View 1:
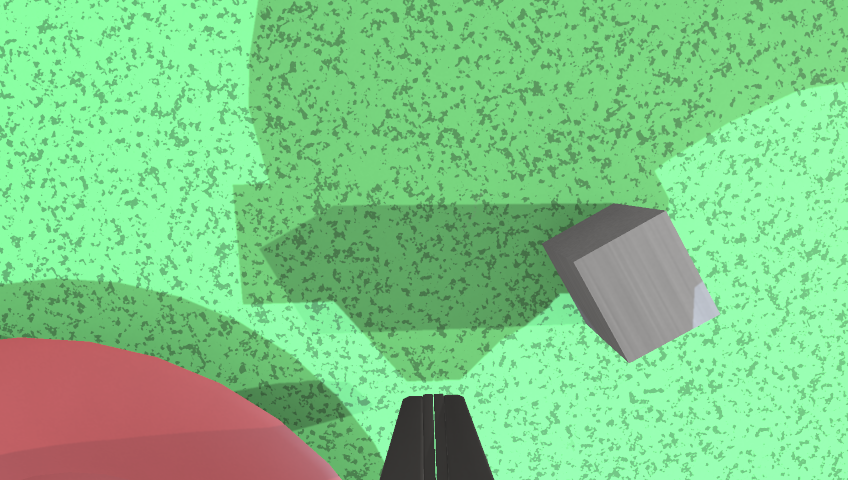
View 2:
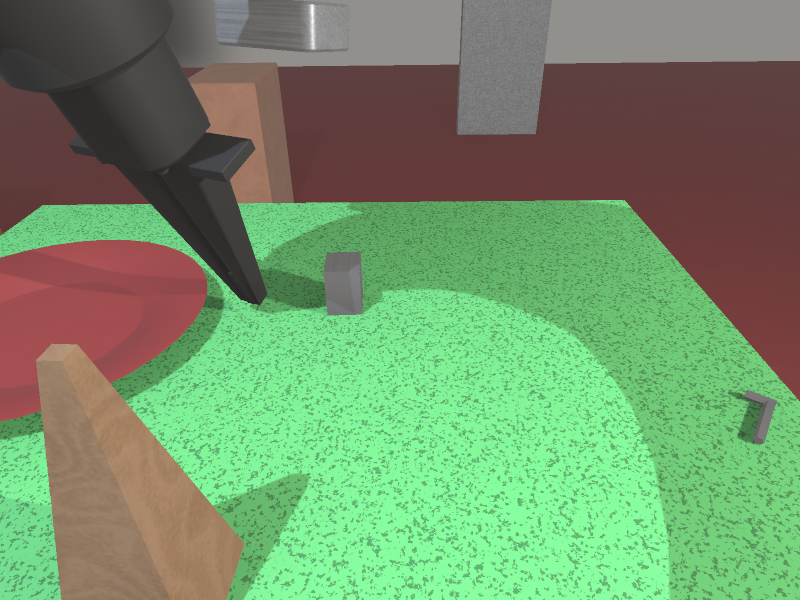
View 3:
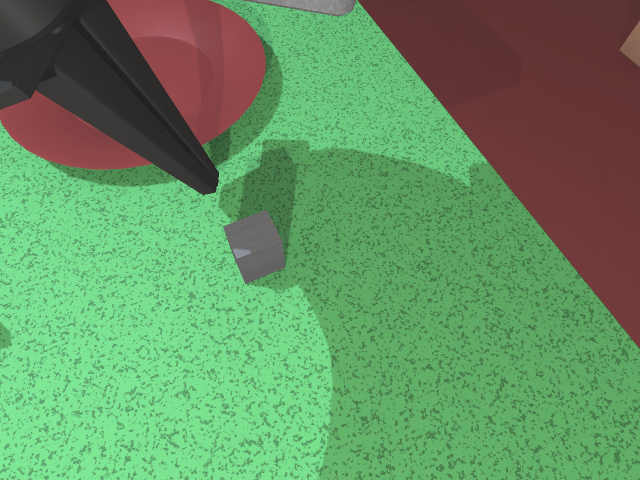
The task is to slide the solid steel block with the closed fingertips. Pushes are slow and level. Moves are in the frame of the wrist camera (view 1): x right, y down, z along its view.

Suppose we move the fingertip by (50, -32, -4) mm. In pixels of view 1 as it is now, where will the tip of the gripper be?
(644, 275)

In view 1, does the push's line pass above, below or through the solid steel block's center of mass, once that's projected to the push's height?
Below it

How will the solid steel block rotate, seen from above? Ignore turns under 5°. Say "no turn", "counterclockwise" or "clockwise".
counterclockwise
